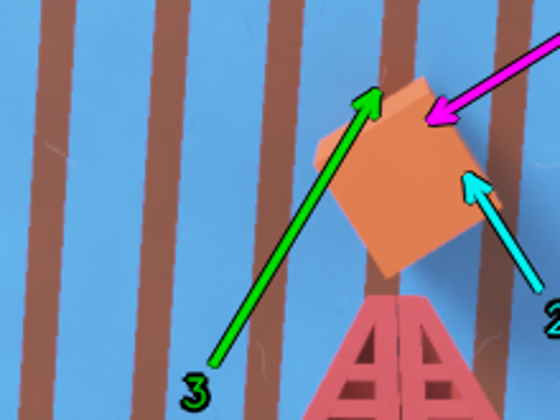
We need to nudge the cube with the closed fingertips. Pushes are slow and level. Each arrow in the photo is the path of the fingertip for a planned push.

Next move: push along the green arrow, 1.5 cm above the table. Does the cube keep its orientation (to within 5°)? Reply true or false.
false

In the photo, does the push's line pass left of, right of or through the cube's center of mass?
Left of it

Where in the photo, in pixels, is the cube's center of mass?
[406, 172]

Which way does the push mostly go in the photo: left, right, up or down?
up

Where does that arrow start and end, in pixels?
From [213, 363] to [375, 93]
